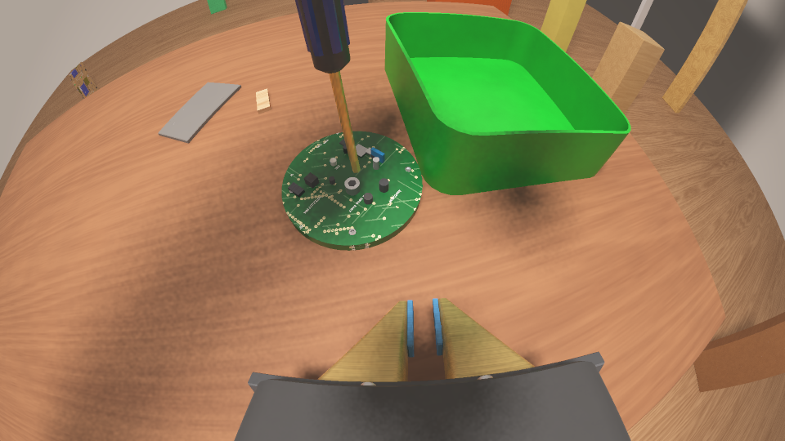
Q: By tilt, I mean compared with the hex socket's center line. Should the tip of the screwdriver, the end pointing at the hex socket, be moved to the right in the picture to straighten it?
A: No

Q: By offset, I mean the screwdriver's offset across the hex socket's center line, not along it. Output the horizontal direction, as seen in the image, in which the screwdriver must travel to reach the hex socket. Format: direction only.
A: left
